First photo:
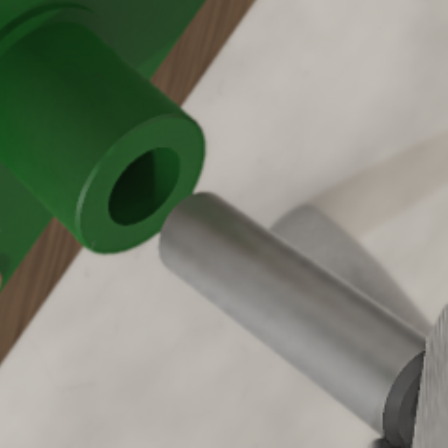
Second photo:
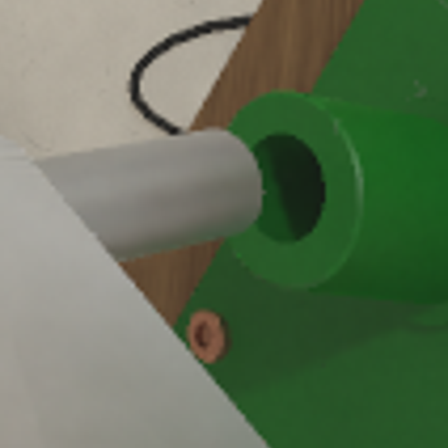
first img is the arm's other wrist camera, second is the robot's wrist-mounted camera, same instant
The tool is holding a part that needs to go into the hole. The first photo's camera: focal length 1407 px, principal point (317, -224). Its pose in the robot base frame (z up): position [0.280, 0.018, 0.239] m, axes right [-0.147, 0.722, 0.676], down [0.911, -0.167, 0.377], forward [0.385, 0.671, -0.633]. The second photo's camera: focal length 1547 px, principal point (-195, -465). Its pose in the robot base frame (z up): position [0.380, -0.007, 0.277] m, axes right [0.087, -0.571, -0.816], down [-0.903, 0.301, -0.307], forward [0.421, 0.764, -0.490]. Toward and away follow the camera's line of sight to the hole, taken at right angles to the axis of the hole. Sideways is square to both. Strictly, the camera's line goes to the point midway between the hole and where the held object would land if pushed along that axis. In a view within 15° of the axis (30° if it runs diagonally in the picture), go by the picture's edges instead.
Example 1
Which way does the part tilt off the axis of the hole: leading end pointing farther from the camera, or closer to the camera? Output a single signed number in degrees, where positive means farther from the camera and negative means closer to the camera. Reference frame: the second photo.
4
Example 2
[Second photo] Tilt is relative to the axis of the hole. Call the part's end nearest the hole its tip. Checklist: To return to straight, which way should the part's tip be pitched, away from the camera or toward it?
The tip should be pitched 4° toward the camera.
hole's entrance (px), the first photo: (145, 186)
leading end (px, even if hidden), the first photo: (189, 228)
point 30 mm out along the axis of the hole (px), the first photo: (317, 348)
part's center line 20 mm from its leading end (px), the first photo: (302, 311)
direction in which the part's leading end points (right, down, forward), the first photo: [-0.65, -0.19, 0.74]
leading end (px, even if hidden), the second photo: (227, 180)
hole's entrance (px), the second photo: (282, 187)
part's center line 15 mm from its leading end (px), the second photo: (129, 200)
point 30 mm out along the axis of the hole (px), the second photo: (68, 155)
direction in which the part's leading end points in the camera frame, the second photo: [0.78, 0.13, 0.61]
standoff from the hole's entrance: 9 mm
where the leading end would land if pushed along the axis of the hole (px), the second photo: (284, 188)
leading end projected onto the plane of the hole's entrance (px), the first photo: (143, 186)
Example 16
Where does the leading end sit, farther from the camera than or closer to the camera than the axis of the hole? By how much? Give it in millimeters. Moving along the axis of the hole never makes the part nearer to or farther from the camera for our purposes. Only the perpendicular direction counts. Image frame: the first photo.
0 mm
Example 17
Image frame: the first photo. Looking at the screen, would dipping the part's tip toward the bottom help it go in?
No
